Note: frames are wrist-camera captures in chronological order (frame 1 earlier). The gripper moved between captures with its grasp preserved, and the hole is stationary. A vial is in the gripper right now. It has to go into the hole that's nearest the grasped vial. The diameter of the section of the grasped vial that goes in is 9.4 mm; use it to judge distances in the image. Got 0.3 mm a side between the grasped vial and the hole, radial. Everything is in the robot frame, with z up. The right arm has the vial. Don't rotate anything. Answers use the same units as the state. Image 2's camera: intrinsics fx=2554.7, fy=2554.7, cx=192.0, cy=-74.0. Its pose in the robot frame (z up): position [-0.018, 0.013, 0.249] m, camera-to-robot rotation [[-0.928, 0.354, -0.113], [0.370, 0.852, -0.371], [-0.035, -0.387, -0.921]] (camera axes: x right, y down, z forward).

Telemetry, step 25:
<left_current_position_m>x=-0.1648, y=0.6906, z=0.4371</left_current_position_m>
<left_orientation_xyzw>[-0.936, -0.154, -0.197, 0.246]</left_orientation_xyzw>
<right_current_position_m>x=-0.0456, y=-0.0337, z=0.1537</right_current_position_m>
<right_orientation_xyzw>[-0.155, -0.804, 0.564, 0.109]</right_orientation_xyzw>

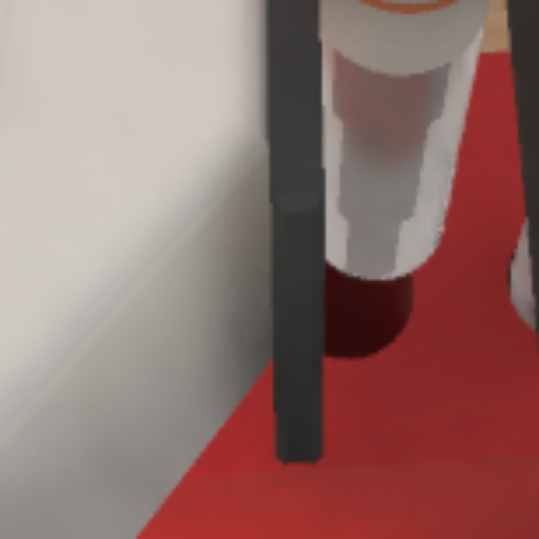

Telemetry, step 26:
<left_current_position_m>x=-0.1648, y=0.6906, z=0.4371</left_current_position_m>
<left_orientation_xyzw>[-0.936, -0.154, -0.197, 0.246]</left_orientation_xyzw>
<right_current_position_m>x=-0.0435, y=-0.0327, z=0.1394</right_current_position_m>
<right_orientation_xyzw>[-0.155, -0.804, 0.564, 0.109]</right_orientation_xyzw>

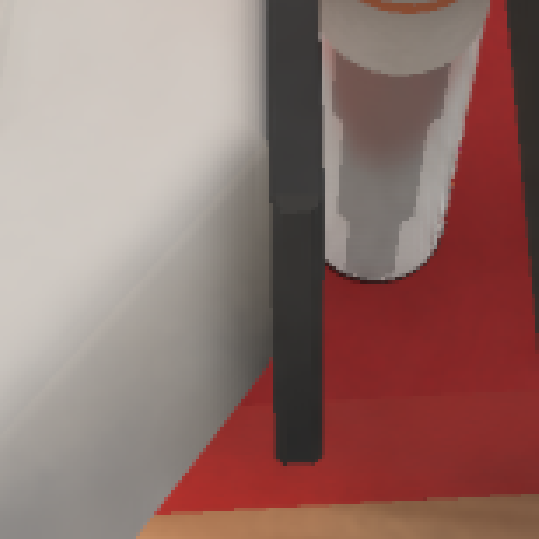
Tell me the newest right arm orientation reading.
[-0.155, -0.804, 0.564, 0.109]
